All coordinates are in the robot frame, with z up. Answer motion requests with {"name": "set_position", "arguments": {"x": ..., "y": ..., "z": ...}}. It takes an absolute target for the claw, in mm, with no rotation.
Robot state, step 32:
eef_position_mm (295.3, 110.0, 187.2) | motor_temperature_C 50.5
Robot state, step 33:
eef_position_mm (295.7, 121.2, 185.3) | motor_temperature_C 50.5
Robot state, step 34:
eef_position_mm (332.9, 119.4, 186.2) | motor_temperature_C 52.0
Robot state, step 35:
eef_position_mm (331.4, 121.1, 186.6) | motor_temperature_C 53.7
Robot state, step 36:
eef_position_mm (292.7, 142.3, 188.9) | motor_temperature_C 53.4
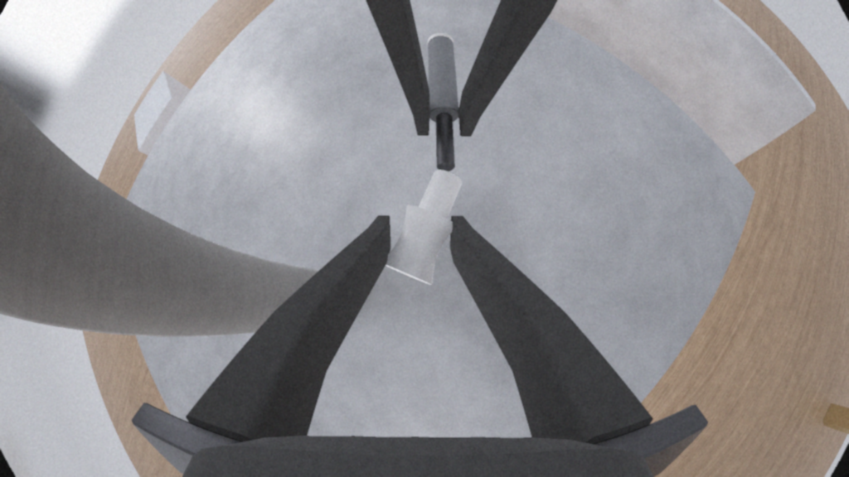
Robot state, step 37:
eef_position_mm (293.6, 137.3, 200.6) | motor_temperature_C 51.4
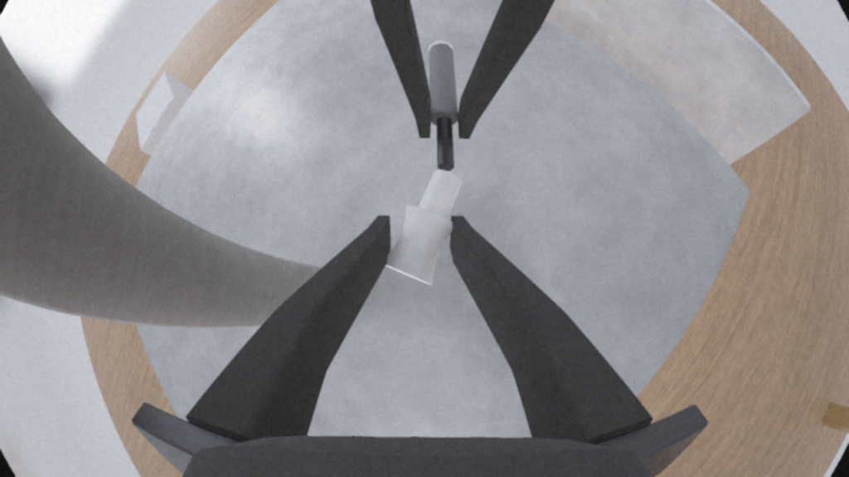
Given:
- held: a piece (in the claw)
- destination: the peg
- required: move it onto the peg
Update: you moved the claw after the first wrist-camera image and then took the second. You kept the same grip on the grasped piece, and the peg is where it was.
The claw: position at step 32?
(295.3, 110.0, 187.2)
